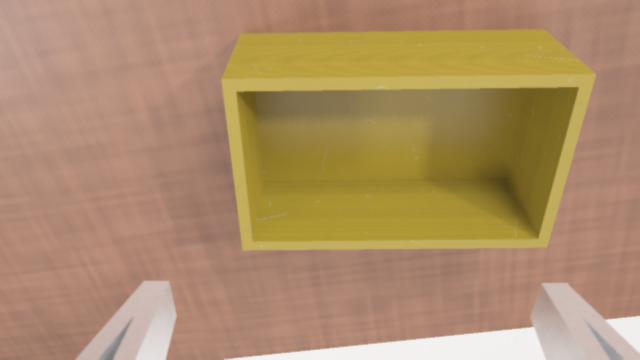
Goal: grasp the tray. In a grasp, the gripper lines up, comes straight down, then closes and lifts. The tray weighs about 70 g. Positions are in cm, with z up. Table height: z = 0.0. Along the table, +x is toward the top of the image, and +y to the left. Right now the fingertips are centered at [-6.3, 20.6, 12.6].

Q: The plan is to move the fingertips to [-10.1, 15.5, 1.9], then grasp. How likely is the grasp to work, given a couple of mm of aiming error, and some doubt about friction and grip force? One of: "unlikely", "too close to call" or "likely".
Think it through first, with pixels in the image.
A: Open fingertips: [386, 168] and [552, 169]
Their height above the table: 1.9 cm
Way in: clear.
The fingers overlap it by 2.5 cm from their tips.
Width at the pads: 0.3 cm
Once gripped, the pads press on it head-on.
Weight: about 70 g
Center of mass: [391, 133], 5.5 cm horizontally from the middle of where it's gripped
The pads can hold that.
Answer: likely
